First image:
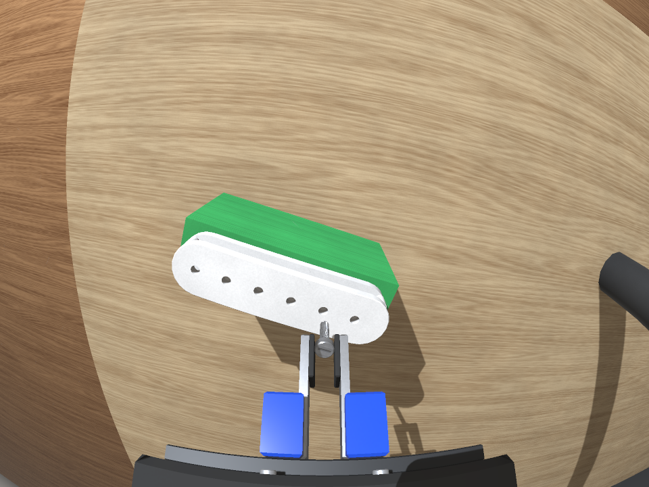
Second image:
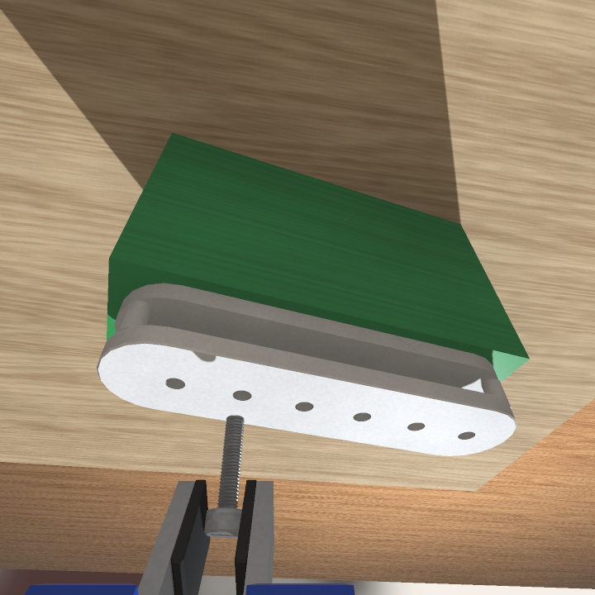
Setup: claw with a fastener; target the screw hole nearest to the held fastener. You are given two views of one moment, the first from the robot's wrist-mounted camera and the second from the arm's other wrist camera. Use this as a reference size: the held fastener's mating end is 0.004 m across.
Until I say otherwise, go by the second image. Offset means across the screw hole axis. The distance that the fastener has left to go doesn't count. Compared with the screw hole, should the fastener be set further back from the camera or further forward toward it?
Further back
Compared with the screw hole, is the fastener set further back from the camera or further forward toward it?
Further forward
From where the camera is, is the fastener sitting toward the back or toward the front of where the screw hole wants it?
front
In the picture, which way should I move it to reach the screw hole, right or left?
right
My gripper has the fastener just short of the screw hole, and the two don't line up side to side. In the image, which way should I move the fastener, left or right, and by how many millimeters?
Right, 1 mm
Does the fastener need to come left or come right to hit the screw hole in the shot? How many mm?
Right, 1 mm
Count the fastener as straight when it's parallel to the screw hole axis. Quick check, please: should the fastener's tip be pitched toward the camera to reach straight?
No
